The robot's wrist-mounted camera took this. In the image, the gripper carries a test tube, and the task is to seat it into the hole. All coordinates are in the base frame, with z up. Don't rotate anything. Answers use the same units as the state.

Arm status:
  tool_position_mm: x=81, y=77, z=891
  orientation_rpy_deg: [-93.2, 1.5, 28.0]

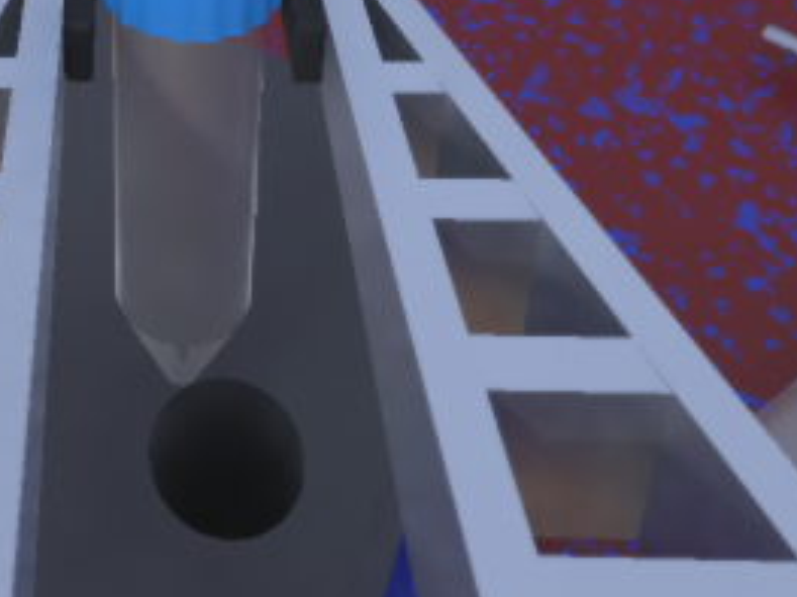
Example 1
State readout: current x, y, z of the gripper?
x=81, y=77, z=891
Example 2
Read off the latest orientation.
[-93.2, 1.5, 28.0]
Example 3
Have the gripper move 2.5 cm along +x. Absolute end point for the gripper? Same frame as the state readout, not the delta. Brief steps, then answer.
Now at x=81, y=77, z=891
Move by x=25, y=0, z=0
x: 81 + 25 = 106
y: 77 + 0 = 77
z: 891 + 0 = 891
Final answer: x=106, y=77, z=891
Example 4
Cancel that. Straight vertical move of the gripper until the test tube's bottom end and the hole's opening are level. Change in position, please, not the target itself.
x=0, y=0, z=-4
